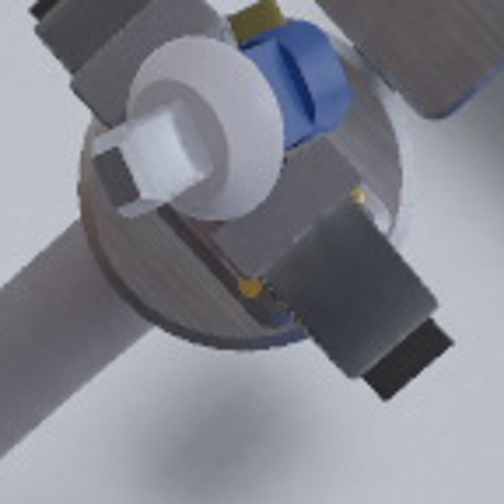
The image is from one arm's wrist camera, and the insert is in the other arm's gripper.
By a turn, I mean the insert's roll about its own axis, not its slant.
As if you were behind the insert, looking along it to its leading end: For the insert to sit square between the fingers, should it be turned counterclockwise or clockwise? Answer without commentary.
Clockwise

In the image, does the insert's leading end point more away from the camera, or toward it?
Toward
